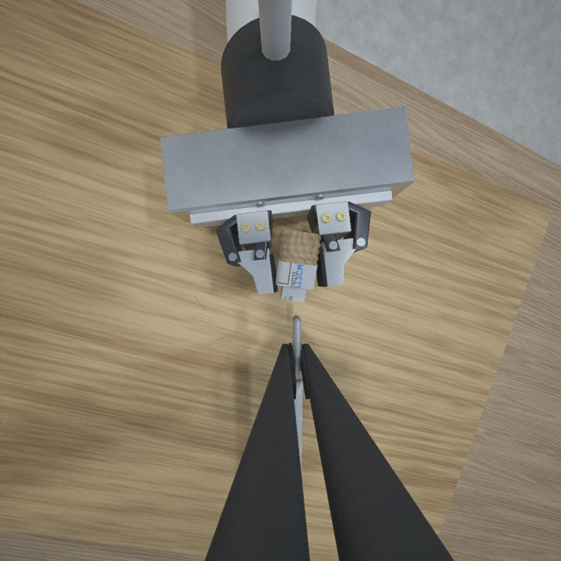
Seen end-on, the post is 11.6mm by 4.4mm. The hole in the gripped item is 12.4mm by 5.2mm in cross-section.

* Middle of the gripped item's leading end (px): [291, 297]
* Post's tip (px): [296, 317]
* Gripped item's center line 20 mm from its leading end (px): [296, 264]
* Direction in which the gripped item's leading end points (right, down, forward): [-0.13, 0.98, 0.12]
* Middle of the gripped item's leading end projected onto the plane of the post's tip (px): [291, 312]
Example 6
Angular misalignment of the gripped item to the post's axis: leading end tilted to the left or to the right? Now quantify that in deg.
7° left
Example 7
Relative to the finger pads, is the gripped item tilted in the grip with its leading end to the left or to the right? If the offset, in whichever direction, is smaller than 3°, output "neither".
Left
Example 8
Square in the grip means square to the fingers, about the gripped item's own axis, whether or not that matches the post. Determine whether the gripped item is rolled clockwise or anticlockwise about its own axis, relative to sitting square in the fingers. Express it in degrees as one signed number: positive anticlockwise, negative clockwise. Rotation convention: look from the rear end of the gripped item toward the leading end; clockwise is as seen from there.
0
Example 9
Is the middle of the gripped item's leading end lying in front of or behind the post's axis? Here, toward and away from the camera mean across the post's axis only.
Behind
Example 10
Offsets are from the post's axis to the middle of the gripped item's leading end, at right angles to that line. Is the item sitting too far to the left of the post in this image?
Yes
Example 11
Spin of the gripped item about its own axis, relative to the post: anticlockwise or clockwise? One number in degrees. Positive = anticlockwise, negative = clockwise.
0
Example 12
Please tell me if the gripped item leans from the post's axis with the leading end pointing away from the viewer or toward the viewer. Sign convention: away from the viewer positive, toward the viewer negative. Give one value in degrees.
1
